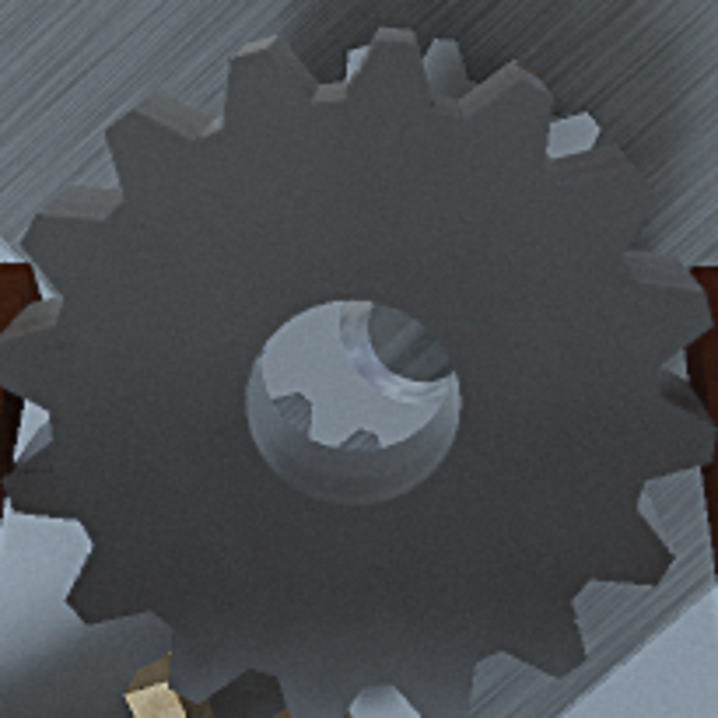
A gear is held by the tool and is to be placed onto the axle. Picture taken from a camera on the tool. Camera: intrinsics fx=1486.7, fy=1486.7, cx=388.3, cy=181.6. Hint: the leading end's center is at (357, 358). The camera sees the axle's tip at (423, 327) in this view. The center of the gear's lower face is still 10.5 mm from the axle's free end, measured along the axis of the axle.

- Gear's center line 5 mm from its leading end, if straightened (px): (354, 375)

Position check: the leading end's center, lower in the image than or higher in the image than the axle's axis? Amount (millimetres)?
0.0 mm

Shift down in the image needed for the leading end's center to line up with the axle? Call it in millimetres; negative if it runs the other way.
0.0
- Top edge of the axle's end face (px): (423, 273)
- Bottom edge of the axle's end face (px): (422, 382)

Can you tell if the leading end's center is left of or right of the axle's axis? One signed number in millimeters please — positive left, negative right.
4.0
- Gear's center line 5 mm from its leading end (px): (355, 383)
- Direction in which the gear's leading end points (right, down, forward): [0.01, -0.18, 0.98]
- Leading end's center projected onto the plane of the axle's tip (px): (364, 328)

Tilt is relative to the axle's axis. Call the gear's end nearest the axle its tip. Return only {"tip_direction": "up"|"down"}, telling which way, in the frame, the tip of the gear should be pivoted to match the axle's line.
{"tip_direction": "down"}

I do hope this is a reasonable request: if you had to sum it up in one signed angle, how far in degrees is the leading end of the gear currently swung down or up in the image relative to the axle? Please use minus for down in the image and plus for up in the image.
+6°
